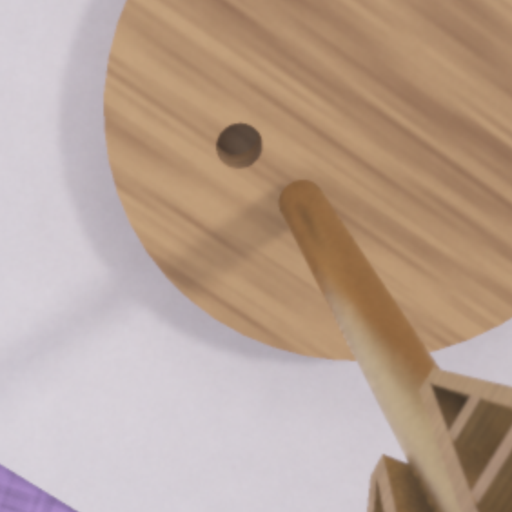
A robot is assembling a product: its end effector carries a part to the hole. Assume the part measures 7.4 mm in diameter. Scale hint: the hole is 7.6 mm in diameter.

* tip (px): (301, 201)
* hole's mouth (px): (239, 146)
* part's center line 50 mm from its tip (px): (367, 315)
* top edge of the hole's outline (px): (240, 122)
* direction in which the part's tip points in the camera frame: [0.02, -0.38, 0.92]

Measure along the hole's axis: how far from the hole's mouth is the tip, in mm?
Hard to tell from nearly end-on: probably 0 to 18 mm. A side view would help.
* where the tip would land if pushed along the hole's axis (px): (299, 197)

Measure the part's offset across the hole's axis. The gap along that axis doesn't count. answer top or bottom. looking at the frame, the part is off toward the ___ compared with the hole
bottom

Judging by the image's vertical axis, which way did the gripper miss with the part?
Down

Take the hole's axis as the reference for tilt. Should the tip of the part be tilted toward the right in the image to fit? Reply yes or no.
yes

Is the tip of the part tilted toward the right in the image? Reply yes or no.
no

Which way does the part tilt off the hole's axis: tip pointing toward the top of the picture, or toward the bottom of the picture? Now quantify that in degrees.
up, 0.7°

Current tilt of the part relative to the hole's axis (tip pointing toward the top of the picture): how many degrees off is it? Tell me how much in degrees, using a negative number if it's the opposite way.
+0.7
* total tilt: 3.5°
